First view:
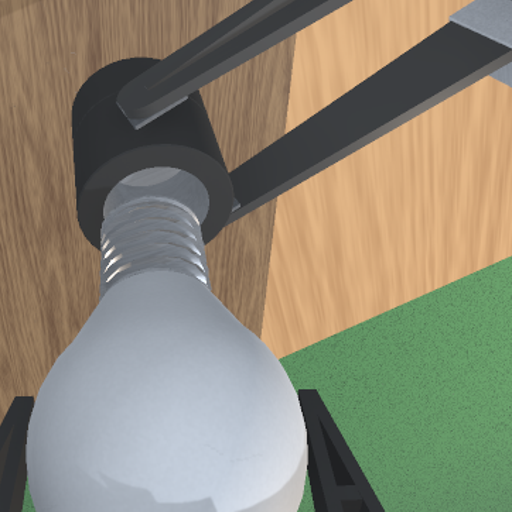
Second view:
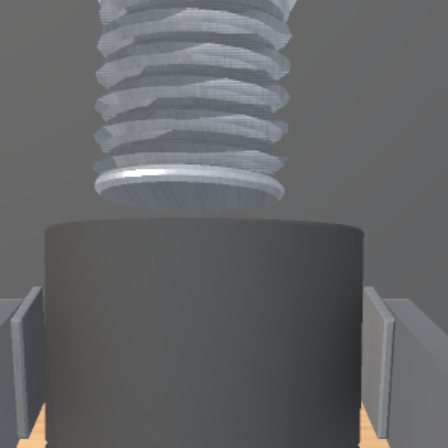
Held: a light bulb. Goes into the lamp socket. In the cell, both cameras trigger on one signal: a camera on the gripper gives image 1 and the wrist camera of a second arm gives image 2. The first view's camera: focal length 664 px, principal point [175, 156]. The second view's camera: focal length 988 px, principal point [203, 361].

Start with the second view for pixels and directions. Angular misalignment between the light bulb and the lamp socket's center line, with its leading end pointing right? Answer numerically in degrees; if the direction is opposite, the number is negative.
-1

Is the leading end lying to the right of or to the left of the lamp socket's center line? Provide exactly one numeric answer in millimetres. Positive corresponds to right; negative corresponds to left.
-2.0

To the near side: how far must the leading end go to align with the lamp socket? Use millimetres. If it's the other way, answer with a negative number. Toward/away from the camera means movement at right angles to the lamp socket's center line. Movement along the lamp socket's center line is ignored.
+3.2

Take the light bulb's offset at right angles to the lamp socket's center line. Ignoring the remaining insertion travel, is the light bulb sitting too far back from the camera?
Yes.

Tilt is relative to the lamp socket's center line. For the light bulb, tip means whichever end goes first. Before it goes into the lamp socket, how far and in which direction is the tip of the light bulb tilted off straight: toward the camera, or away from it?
4° toward the camera

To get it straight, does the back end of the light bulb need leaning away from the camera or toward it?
Toward the camera

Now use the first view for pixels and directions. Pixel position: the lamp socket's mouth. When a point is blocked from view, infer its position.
[156, 209]

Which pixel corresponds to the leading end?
[150, 230]

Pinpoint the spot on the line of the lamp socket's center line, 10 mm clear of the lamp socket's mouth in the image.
[162, 235]

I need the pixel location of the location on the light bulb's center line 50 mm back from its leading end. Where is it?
[164, 407]

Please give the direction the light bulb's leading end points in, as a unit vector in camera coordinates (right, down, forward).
[-0.08, -0.61, 0.79]

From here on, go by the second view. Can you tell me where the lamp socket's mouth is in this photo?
[204, 230]

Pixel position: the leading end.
[189, 198]

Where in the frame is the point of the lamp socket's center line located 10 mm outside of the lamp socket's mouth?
[204, 152]

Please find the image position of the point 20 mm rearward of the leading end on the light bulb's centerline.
[194, 47]

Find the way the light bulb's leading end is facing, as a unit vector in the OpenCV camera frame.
[-0.03, 1.00, 0.00]

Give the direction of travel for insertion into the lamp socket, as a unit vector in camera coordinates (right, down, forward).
[-0.01, 1.00, 0.07]

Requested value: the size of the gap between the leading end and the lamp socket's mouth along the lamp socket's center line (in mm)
4.4 mm

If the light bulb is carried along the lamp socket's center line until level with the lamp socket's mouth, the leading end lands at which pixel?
[189, 231]

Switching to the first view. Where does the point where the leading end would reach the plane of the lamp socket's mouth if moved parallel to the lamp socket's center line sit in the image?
[148, 218]

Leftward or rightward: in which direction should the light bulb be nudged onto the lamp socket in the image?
Rightward

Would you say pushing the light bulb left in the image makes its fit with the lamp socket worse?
Yes

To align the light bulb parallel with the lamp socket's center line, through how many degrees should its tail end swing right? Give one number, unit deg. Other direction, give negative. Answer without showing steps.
+4
